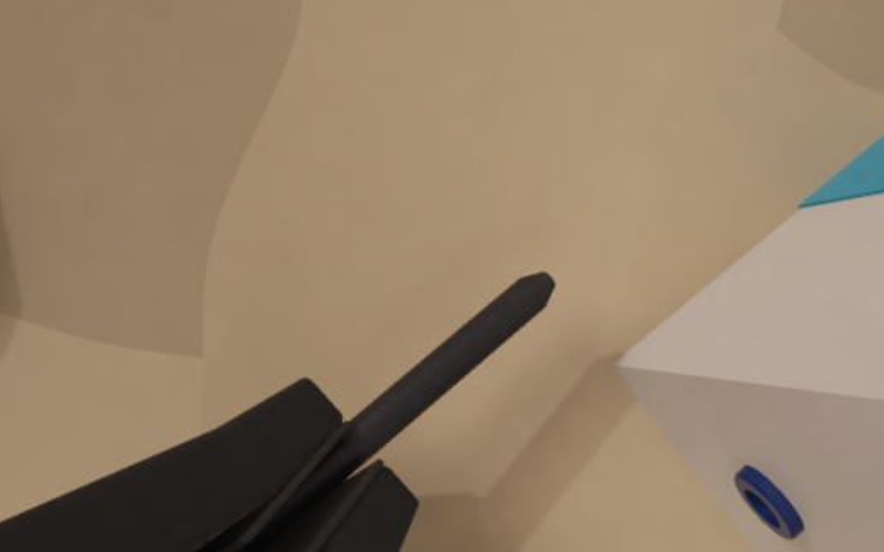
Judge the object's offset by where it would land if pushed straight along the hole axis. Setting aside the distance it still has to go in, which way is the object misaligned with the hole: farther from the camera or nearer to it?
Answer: Farther
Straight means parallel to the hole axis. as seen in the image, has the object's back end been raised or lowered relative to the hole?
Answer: it's been lowered.
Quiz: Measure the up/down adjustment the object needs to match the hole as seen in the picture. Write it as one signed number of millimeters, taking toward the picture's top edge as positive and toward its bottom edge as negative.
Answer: -37 mm
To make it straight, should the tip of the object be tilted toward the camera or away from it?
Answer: The tip should be tilted 7° toward the camera.
